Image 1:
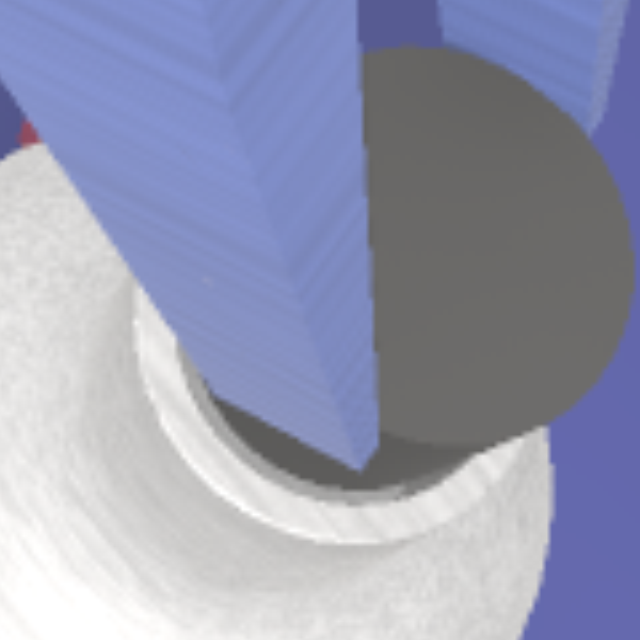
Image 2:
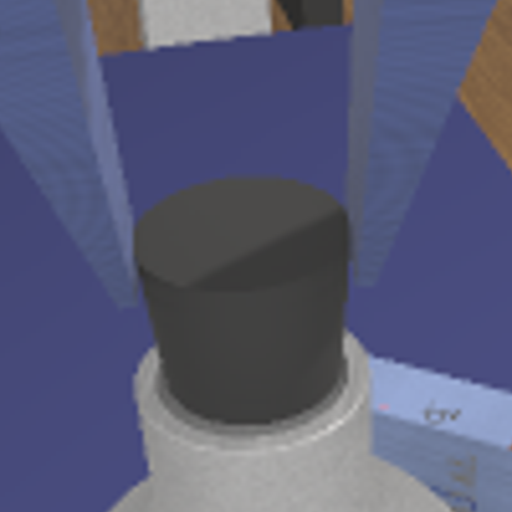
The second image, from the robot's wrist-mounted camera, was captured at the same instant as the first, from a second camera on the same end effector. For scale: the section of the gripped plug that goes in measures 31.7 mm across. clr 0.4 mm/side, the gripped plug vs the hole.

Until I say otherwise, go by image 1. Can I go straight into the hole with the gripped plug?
Yes. It's lined up and straight, so guide it straight in.
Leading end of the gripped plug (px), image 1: (349,334)
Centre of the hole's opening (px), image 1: (347,334)
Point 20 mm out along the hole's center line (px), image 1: (415,269)
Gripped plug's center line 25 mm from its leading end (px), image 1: (436,250)
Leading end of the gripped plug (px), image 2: (253,366)
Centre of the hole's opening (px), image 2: (251,372)
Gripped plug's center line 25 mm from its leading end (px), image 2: (241,239)
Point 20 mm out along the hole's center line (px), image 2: (242,272)
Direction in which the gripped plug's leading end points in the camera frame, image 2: [0.04, 0.76, 0.65]
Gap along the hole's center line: 1 mm
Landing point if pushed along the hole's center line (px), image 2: (253,372)
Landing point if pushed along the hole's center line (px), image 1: (346,337)
